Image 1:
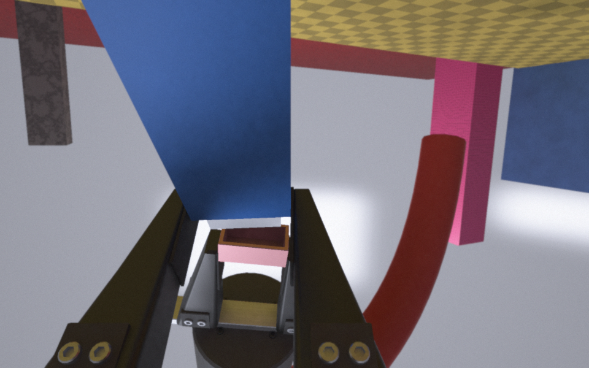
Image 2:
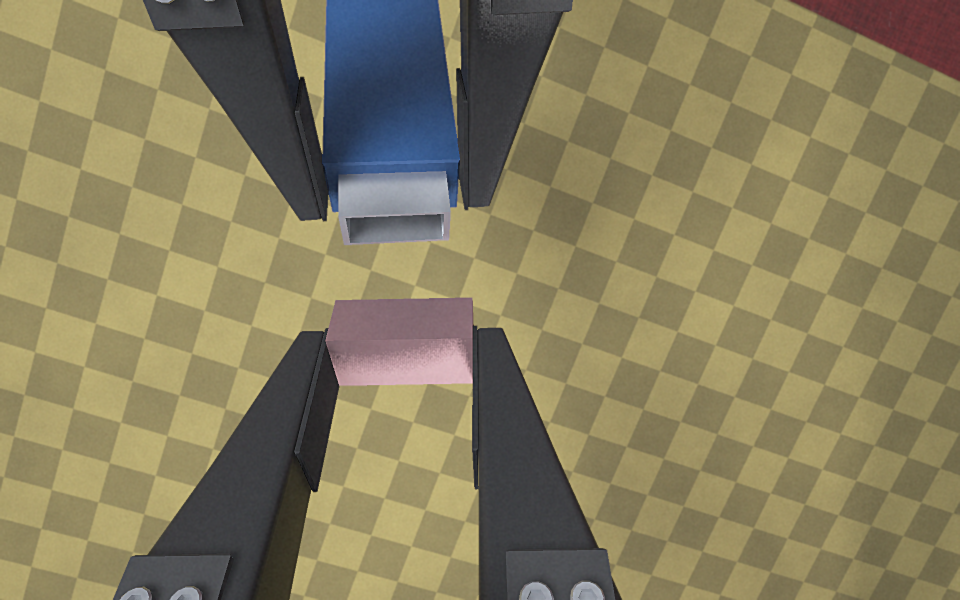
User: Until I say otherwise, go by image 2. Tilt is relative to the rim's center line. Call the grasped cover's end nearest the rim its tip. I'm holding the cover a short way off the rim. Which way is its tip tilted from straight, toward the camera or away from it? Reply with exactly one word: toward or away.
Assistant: away
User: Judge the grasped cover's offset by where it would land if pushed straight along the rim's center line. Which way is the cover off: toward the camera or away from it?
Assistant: Away from the camera, 3.9 mm.
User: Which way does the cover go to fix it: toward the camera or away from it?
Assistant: Toward the camera, 3.9 mm.
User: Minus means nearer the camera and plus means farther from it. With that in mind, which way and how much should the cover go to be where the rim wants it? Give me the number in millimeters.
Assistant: -3.9 mm
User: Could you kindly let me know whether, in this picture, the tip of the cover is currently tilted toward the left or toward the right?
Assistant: The tip is tilted toward the right.
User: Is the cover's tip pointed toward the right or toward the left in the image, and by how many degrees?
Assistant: Toward the right, 7.4°
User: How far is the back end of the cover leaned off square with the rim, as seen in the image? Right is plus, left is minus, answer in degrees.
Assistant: -7.4°
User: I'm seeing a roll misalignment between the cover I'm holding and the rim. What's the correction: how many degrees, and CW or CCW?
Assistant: 4.9° CW
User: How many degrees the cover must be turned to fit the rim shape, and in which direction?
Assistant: 4.9° clockwise
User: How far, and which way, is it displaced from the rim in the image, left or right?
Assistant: 1.6 mm right
